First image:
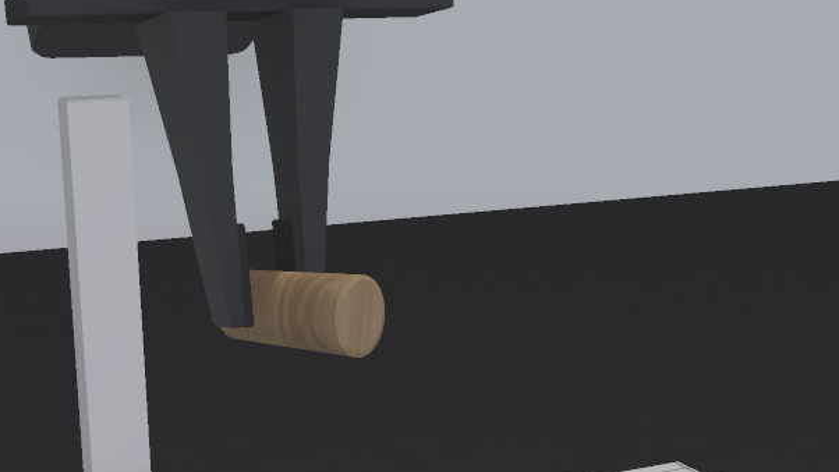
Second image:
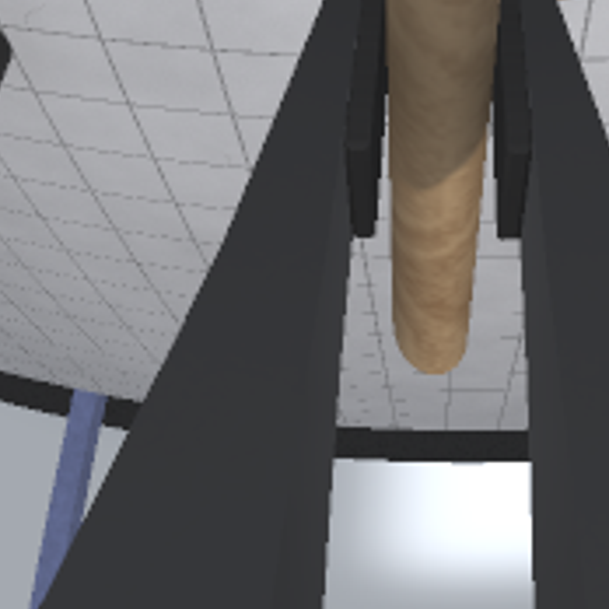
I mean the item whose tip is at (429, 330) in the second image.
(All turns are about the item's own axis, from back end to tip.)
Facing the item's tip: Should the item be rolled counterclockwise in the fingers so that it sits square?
Yes
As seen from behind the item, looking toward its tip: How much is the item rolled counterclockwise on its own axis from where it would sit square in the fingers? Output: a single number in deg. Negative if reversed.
10
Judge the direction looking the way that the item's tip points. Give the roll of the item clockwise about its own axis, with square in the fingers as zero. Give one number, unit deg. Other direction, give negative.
-10
